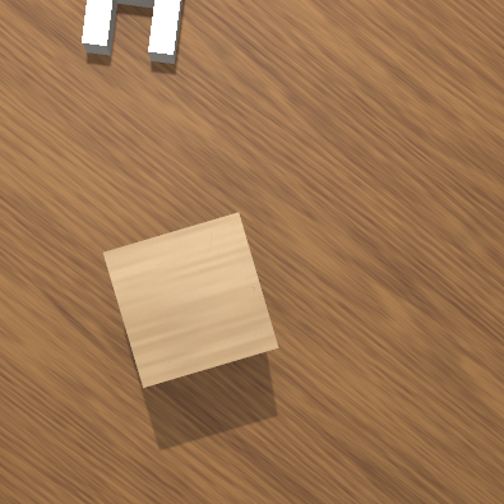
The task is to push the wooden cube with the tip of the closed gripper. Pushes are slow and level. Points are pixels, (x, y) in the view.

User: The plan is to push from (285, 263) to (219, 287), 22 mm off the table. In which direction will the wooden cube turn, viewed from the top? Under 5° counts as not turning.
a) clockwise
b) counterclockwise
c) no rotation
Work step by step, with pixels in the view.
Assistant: In the view, it goes mostly left.
The center of mass is at (192, 297).
The push's line passes through the center of mass.
Pushing left, through the center of mass, slides it with almost no turn.
Answer: c
